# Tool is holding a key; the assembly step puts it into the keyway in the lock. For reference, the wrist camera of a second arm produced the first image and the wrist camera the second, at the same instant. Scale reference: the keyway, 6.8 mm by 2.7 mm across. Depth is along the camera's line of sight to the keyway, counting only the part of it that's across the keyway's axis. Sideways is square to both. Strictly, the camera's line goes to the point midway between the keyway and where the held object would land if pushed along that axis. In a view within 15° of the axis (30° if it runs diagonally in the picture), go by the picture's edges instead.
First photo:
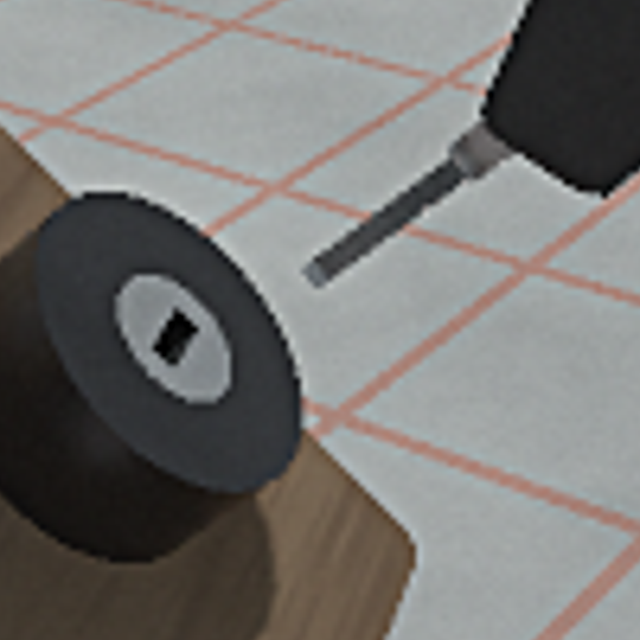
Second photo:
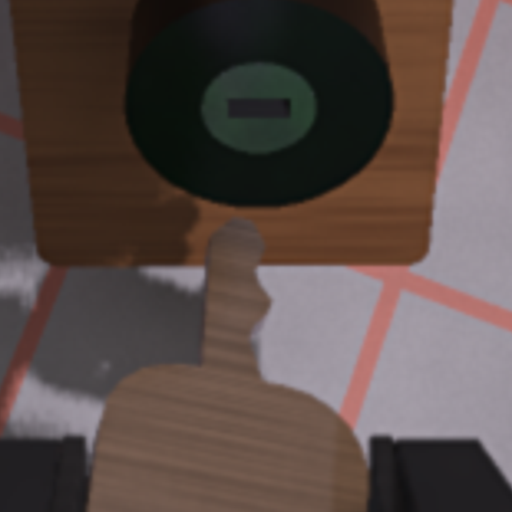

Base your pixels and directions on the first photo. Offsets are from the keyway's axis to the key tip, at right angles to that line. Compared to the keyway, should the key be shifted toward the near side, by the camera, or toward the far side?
Toward the far side, 2 mm.
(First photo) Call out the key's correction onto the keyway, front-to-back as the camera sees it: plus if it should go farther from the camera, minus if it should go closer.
+2 mm
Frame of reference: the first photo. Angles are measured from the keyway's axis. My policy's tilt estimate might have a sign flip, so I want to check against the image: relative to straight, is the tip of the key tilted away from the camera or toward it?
The tip is tilted away from the camera.
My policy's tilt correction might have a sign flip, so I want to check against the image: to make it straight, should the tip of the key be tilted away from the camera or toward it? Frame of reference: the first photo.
The tip should be tilted toward the camera.
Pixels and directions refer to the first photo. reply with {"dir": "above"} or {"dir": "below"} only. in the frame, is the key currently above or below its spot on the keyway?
{"dir": "below"}
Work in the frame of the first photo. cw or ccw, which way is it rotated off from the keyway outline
cw
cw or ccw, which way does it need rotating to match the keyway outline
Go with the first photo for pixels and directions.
ccw
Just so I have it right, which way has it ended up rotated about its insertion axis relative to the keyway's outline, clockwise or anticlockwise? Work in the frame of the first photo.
Clockwise
